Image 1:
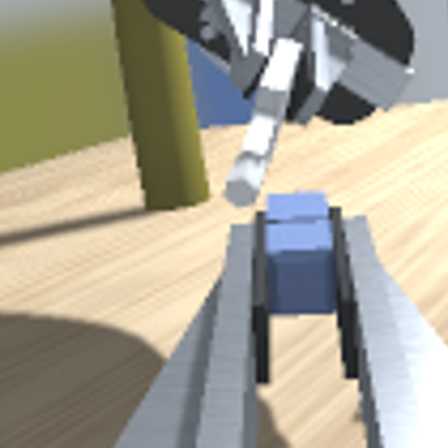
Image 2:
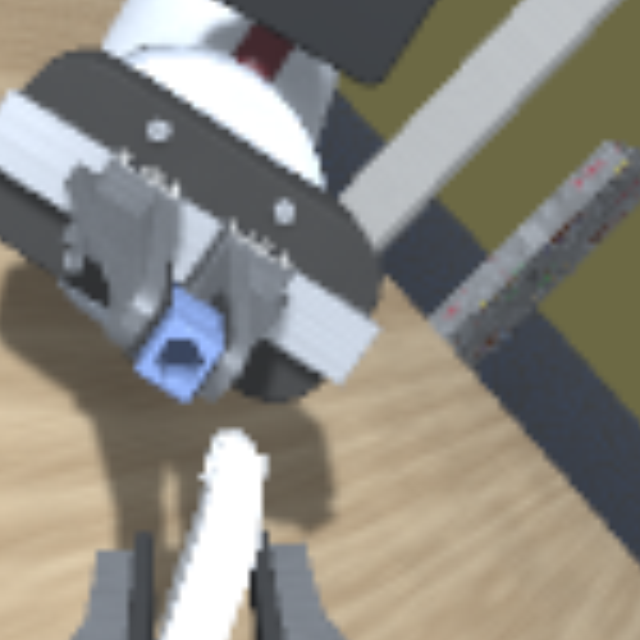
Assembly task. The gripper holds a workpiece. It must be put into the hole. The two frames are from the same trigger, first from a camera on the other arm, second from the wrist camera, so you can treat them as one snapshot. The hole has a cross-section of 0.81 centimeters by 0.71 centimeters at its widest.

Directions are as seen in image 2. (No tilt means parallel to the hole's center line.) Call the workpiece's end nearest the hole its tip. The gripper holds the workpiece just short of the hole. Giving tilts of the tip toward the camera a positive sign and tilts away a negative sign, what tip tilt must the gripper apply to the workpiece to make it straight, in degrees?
+6°

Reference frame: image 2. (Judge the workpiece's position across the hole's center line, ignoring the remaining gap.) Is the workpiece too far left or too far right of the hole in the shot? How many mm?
Right, 7 mm

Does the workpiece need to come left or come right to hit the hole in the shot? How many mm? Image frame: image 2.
Left, 7 mm

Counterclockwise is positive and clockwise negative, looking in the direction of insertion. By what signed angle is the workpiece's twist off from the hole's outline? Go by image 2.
+16°

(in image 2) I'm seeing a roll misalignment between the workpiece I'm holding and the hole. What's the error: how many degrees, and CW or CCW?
16° CCW

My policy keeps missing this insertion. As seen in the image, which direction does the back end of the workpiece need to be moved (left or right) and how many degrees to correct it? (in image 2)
Right, 4 degrees

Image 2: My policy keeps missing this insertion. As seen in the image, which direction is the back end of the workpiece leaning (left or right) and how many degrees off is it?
Left, 4 degrees

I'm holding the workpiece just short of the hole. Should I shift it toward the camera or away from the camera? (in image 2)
I should shift it toward the camera.

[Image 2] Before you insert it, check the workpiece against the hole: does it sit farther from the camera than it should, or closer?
Farther
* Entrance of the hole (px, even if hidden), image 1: (298, 221)
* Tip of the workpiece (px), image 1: (240, 193)
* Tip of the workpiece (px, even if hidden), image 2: (231, 450)
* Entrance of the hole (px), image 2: (179, 361)
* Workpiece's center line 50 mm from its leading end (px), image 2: (212, 556)
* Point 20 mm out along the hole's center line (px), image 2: (179, 399)
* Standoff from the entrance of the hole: 20 mm
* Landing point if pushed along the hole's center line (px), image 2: (226, 408)
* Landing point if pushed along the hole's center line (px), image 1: (236, 238)

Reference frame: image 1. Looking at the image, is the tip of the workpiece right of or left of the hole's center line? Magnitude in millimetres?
Left, 11 mm

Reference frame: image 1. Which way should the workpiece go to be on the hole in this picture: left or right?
right

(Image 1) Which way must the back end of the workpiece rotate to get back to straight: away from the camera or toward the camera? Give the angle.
Away from the camera, 3°

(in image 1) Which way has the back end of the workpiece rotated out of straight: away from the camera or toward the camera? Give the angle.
Toward the camera, 3°
